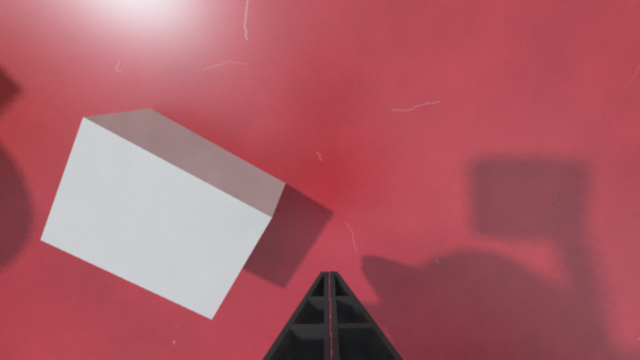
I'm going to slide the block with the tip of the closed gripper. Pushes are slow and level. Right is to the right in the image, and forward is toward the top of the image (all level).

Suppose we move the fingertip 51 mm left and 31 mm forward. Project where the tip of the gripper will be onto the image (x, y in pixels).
(178, 201)

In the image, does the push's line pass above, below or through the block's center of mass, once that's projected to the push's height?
Above it

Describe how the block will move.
It slides, and turns counterclockwise by about 25° (seen from above).
